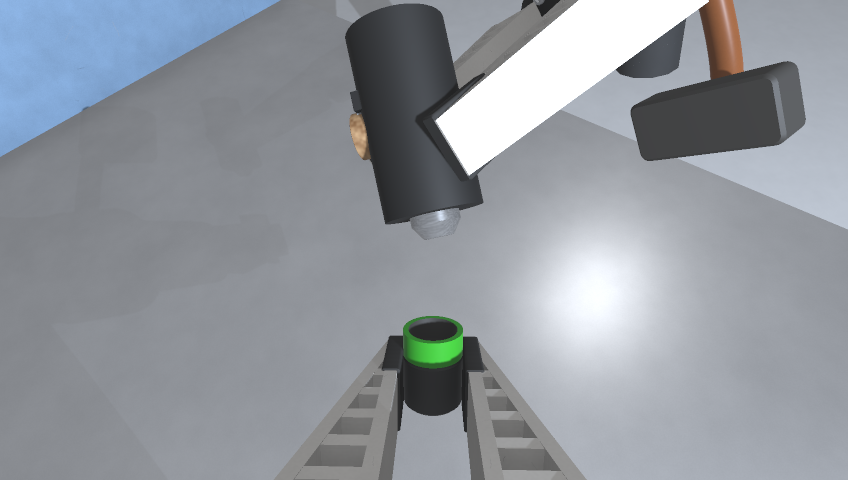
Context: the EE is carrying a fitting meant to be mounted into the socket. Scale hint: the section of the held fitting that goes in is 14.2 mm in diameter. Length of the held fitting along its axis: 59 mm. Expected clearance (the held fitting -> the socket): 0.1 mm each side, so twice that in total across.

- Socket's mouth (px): (433, 328)
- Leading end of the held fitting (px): (439, 236)
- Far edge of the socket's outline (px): (433, 318)
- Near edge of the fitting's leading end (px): (438, 236)
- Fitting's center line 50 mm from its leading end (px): (401, 63)
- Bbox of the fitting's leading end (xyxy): [424, 233, 454, 240]
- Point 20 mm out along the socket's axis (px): (433, 264)
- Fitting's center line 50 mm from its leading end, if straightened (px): (440, 45)
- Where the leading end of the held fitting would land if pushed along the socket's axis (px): (438, 324)
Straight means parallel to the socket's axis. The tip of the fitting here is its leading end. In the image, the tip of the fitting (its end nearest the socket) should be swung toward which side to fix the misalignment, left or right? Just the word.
left
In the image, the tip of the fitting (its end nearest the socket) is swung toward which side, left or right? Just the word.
right
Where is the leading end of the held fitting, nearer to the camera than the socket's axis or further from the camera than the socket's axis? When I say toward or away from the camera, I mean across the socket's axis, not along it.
Further
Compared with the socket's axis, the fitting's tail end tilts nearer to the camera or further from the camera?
Further
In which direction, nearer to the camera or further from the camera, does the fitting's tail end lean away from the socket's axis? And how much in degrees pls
Further, 17 degrees
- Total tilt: 21 degrees
